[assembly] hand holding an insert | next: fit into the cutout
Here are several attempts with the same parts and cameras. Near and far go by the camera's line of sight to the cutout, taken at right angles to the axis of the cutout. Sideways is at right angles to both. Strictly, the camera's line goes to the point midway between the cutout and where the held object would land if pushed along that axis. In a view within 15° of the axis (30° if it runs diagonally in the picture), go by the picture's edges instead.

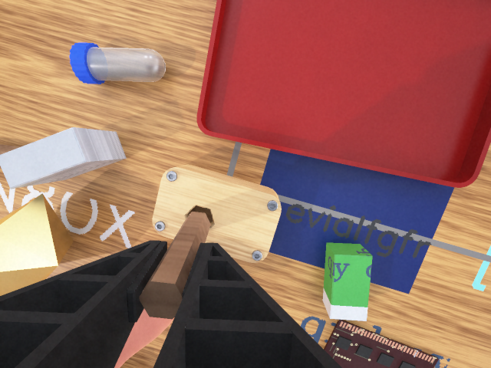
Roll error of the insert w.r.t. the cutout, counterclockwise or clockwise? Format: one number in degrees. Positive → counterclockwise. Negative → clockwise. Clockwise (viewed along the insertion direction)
8

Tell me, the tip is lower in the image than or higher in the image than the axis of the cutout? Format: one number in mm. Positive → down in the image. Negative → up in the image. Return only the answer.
0.8

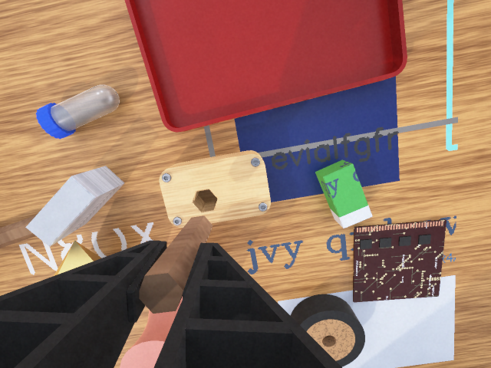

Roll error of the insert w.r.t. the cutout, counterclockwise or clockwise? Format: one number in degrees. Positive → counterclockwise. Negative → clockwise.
-1

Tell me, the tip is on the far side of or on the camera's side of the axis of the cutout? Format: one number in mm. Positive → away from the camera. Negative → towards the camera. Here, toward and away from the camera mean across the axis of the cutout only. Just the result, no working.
5.3

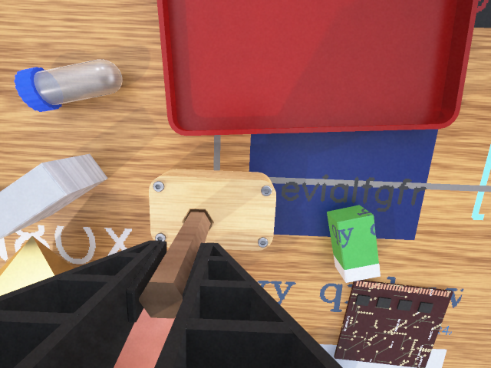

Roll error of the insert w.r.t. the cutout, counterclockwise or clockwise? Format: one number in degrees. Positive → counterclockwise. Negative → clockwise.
0

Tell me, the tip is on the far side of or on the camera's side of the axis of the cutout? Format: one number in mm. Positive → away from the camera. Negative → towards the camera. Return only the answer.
0.0

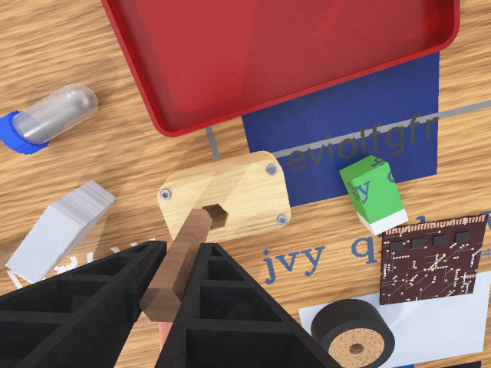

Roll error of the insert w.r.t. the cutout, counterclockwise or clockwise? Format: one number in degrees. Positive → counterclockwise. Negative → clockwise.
-15

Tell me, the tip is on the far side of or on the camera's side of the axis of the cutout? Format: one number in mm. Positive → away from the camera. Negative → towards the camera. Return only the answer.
2.1

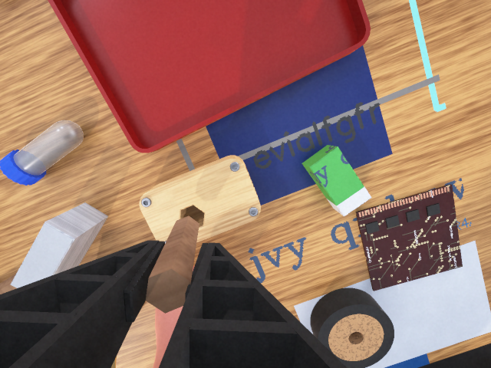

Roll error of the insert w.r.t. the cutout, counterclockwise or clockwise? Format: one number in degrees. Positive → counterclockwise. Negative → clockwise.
-2

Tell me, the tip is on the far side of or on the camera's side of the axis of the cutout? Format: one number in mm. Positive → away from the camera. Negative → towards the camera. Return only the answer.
0.1

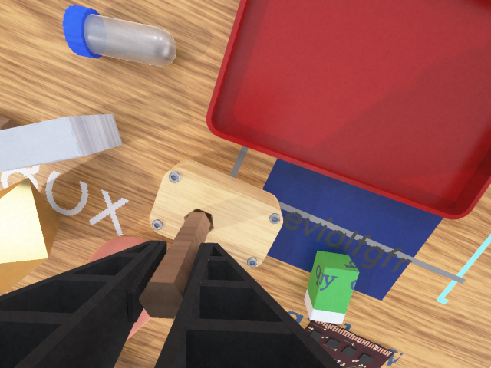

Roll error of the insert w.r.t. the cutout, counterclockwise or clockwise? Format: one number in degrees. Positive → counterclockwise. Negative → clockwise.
20

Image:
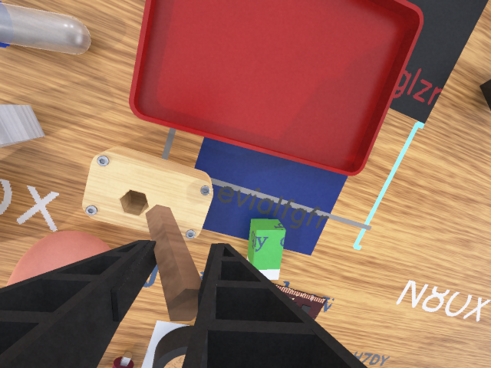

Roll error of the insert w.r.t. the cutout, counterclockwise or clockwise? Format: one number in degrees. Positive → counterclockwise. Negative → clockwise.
-5

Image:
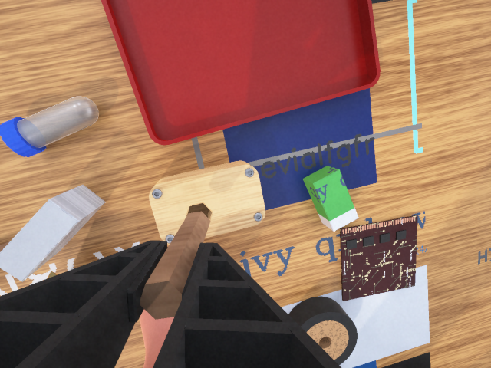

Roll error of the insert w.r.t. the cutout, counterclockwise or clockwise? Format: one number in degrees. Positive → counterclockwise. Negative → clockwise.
-2

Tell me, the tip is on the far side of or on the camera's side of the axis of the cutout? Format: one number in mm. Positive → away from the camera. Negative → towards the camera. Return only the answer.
-2.3
